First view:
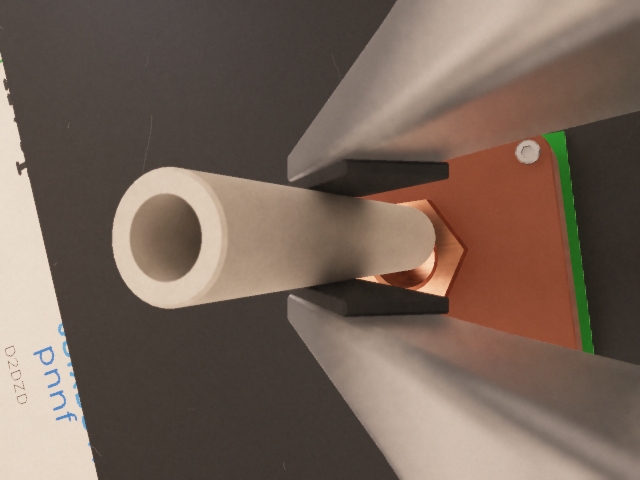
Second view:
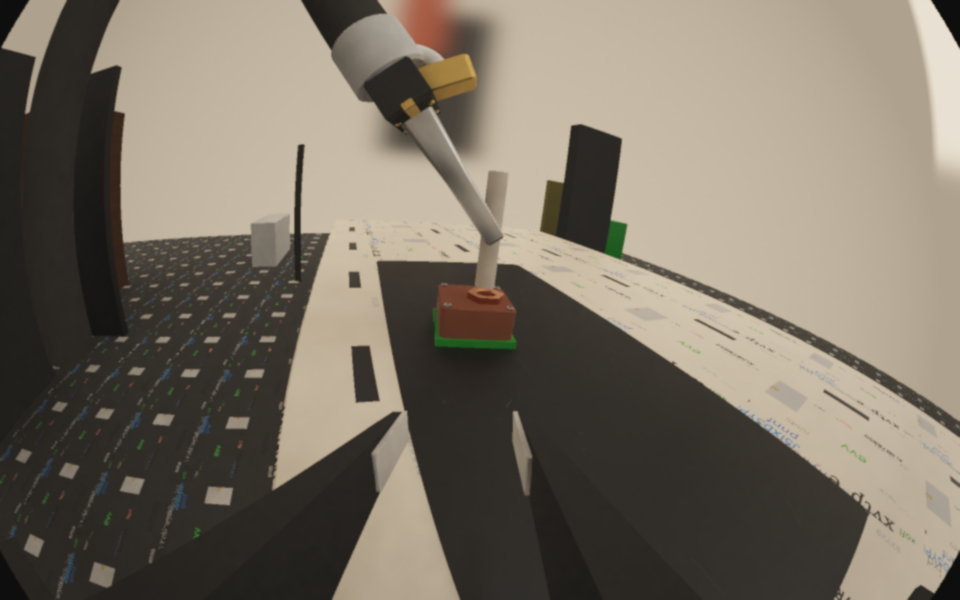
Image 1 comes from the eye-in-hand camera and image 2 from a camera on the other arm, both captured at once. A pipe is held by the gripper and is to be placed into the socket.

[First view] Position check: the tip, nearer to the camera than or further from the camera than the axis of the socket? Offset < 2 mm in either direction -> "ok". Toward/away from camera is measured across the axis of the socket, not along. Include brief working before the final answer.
The first view: tip at x=403, y=238, socket at x=402, y=256
The second view: tip at x=484, y=285, socket at x=486, y=292
Let g be the gap along the axis, d the offset away from the first view's camera, and s the offset downward in the first view
s ≈ -4.8 mm
In the first view it looks -0.7 mm out along the axis: 0.29 g + 0.96 d + 0.05 s = -0.7
In the second view it looks 5.6 mm out along the axis: 0.95 g + 0.04 d + 0.3 s = 5.6
Solving: g = 7.5 mm, d = -2.8 mm
So: Nearer
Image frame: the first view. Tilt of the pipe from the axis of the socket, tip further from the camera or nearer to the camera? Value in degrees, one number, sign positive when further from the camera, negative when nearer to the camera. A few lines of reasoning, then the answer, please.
If it were straight, the pipe would be seen about 16° from end-on
It's seen about 16° from end-on
Its tail end leans 16 - 16 = 0°
So: 0
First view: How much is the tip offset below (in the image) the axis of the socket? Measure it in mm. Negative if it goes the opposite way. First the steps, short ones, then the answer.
Tip at x=403, y=238, socket at x=402, y=256
Gap along the axis ≈ 7.5 mm
Pushed straight in, it lands at x=411, y=238
Its miss has a component of 18.1 px toward the top of the picture
Scale that way ≈ 3.76 px/mm
Offset = 18.1 / 3.76 = 4.8 mm
So: -4.8
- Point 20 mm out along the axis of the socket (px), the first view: x=378, y=258
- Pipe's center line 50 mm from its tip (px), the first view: x=325, y=238
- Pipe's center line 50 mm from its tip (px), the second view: x=491, y=227
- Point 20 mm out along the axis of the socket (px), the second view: x=488, y=270
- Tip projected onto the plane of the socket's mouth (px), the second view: x=483, y=294
